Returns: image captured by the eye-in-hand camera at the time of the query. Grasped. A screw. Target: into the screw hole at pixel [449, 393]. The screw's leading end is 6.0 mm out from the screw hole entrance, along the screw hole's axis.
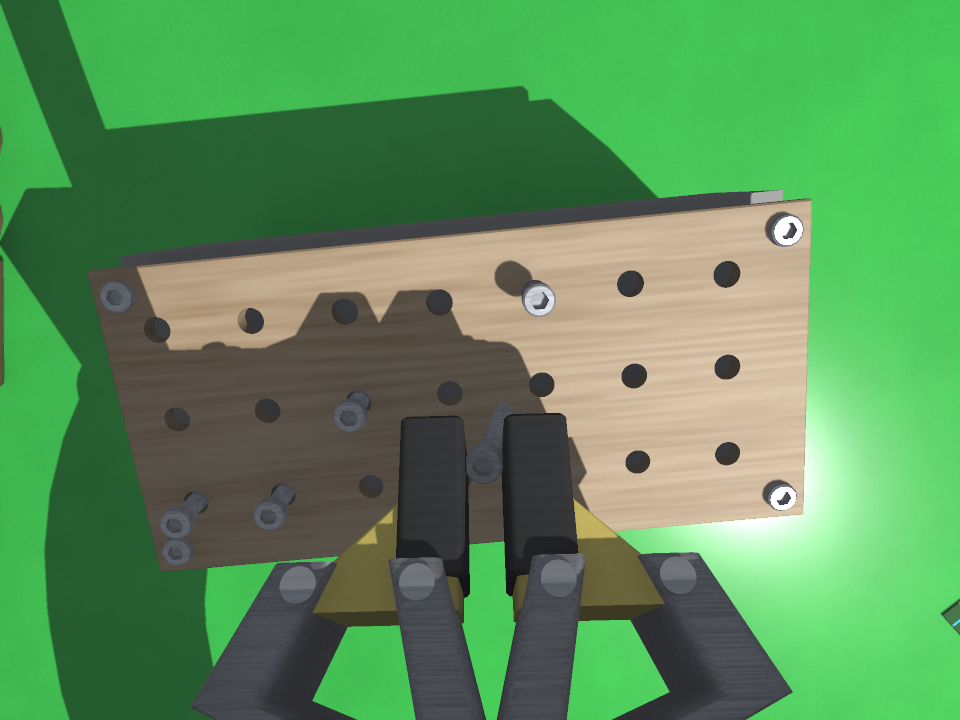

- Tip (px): (504, 413)
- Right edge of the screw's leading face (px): (514, 413)
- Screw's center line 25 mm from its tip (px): (484, 463)
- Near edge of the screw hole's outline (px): (449, 381)
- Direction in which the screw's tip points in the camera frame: [0.17, -0.25, 0.95]
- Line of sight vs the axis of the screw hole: 17.1°
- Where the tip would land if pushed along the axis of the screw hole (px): (503, 403)
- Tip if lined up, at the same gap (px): (448, 402)
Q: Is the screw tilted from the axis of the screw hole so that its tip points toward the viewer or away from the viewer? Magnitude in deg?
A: Toward, 0.6°
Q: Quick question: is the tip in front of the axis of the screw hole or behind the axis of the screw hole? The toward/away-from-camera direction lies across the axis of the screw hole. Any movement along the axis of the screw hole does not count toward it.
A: Behind
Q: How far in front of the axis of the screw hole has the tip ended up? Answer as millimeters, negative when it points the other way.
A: -2.2
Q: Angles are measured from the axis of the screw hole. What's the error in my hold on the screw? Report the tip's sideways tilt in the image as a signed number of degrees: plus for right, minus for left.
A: 10.0°
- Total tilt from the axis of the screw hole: 10.0°
